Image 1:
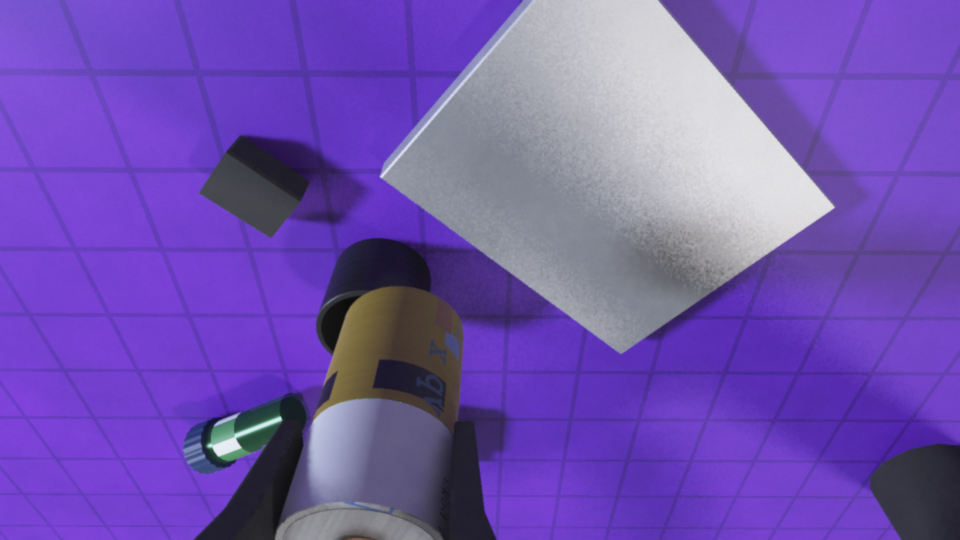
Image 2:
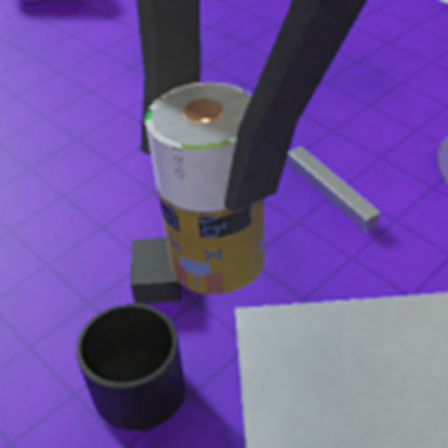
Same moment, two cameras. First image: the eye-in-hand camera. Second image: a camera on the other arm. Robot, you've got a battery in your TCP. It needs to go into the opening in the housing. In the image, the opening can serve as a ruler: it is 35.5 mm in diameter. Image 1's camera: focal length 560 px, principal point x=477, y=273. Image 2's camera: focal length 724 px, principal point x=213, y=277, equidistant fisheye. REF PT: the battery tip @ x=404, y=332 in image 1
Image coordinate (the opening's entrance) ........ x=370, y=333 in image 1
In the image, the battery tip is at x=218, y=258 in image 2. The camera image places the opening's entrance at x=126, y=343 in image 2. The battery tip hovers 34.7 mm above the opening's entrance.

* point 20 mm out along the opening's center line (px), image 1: x=361, y=374
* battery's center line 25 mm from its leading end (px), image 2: x=212, y=205
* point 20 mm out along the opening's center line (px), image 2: x=117, y=310
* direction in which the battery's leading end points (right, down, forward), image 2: [0.07, 0.66, 0.74]
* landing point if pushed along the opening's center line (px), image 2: x=222, y=319
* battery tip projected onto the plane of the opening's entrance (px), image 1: x=415, y=259

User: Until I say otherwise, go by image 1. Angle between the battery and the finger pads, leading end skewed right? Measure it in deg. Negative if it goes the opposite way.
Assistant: 1

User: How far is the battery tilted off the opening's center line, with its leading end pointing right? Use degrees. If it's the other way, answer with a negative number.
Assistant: 1

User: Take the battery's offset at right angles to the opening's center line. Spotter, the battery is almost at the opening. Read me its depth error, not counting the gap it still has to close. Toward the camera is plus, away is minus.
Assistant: +36.2 mm

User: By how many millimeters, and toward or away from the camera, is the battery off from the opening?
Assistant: 36.2 mm toward the camera.

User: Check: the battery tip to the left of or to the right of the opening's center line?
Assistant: right

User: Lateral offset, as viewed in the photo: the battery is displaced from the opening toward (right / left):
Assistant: Right

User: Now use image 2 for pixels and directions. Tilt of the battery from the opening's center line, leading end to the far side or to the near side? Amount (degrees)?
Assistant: 1° to the near side

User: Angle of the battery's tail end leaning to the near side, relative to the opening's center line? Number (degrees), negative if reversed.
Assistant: -1
